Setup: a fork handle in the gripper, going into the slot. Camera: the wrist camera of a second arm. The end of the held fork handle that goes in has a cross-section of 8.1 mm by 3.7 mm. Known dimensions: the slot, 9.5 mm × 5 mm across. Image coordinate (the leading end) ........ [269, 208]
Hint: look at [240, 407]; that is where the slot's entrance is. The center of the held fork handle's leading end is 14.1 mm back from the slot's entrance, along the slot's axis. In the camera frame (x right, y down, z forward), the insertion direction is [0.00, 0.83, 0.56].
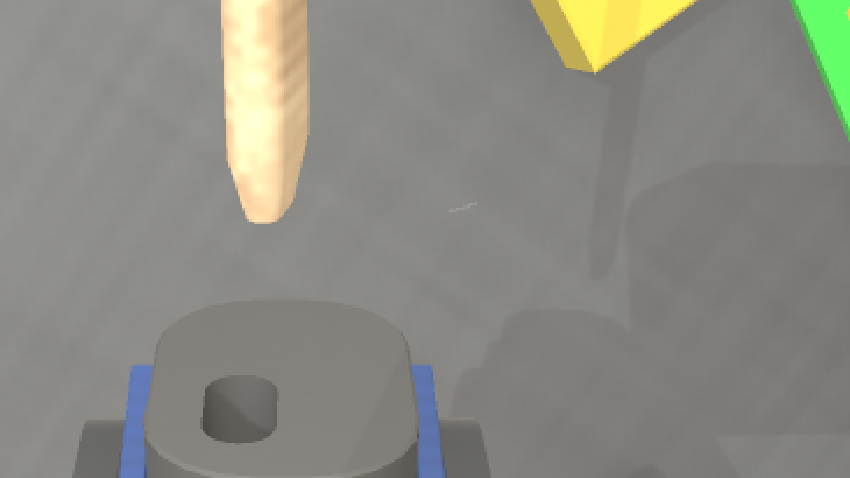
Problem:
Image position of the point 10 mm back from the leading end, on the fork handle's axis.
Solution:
[266, 44]

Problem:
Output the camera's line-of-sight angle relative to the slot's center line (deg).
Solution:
61

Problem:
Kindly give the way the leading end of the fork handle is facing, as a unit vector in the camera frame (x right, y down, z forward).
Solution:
[0.02, 0.83, 0.56]

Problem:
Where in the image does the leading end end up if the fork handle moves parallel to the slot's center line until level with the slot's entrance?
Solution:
[270, 406]

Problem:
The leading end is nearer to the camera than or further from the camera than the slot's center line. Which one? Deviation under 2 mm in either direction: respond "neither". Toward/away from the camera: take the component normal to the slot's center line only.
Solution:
neither

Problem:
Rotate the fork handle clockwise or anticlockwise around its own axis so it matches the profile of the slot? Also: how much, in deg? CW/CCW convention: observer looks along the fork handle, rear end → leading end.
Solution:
16 degrees anticlockwise

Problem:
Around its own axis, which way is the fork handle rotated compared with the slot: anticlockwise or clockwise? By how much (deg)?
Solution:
16 degrees clockwise

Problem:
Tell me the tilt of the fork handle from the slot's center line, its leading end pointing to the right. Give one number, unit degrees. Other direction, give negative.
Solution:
1

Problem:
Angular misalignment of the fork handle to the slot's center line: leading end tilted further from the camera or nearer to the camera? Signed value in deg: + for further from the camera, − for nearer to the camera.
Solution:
0
